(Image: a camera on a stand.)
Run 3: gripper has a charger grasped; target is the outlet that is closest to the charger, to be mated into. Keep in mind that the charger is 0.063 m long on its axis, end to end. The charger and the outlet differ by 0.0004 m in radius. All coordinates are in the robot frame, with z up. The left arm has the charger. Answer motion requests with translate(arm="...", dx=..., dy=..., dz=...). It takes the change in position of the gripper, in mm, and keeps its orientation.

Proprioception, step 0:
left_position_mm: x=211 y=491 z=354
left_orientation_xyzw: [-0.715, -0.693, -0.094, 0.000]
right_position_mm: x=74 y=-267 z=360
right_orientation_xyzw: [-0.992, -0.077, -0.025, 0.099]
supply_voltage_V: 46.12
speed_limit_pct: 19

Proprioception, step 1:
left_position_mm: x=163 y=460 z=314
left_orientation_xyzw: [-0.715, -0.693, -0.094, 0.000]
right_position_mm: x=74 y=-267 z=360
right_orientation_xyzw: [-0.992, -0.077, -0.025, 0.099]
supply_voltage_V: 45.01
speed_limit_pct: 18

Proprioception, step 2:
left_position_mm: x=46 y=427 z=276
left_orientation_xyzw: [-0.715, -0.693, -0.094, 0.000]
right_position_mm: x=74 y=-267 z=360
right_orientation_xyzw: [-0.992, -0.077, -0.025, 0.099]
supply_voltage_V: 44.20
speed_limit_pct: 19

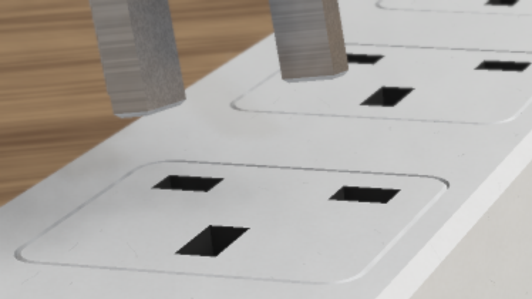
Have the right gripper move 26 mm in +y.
translate(arm="right", dx=0, dy=26, dz=0)
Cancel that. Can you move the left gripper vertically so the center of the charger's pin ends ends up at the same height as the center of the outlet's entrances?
translate(arm="left", dx=0, dy=0, dz=-14)
